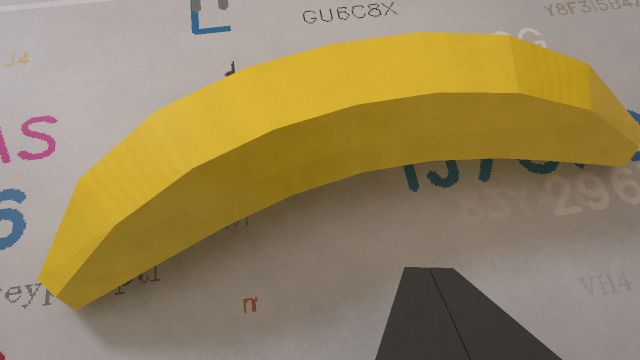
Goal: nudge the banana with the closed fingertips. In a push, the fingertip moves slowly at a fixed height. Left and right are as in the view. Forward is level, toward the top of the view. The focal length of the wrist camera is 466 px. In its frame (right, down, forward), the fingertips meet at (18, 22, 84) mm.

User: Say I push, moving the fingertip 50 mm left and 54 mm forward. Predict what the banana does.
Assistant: It slides, and turns clockwise by about 35° (seen from above).

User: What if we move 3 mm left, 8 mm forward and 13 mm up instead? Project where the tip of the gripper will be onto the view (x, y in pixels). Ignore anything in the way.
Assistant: (413, 237)

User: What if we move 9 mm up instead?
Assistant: (433, 292)
